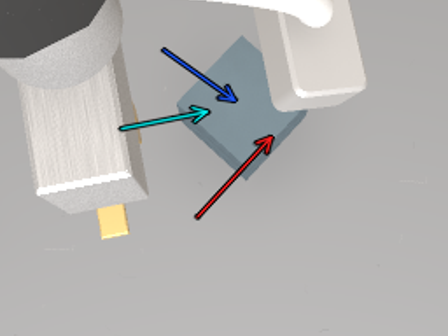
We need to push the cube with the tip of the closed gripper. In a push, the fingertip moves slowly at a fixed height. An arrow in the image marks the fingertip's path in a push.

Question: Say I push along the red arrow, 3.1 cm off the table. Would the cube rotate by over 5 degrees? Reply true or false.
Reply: true
